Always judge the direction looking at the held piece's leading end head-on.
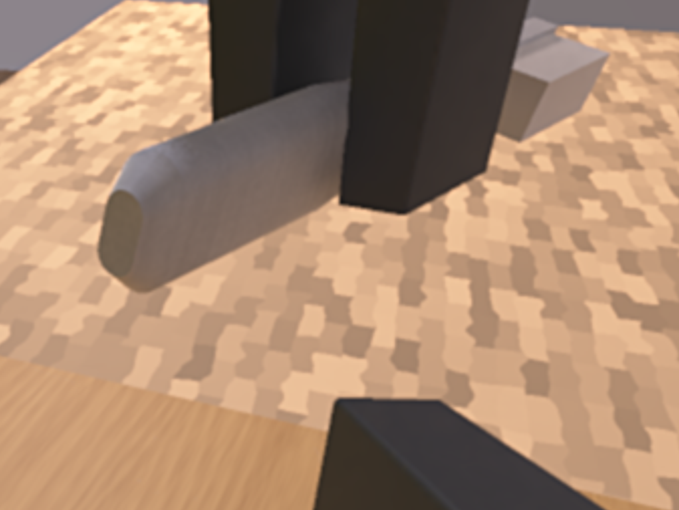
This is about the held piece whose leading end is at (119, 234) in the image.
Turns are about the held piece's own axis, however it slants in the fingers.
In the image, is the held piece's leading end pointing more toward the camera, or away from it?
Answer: toward
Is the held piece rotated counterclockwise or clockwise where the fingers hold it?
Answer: clockwise
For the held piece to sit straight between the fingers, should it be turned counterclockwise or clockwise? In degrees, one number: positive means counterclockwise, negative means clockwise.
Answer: +16
